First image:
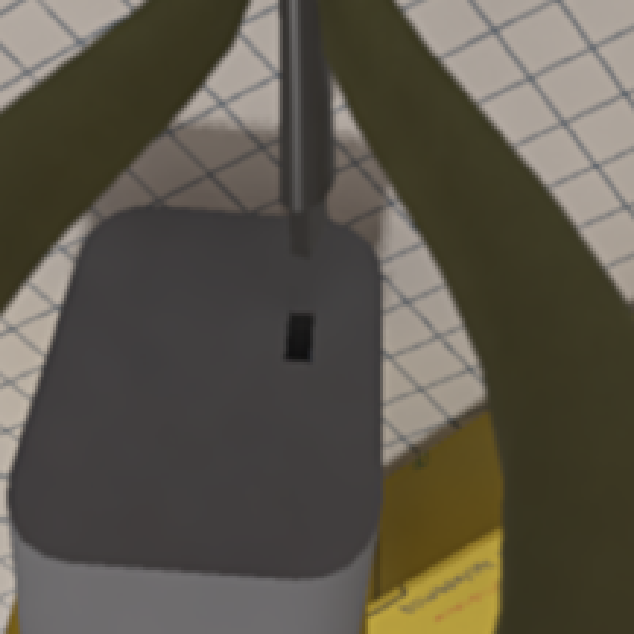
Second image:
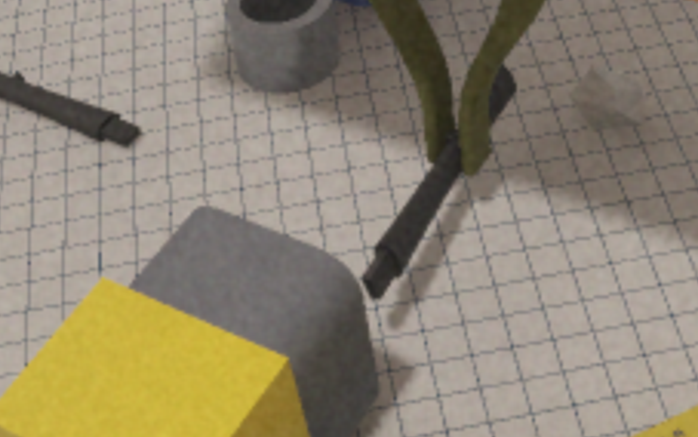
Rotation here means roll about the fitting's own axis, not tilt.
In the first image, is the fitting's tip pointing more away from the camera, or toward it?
away

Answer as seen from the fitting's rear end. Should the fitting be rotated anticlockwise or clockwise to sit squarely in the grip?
anticlockwise

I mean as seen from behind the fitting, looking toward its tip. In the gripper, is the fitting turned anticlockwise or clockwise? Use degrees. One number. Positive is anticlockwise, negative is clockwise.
-18
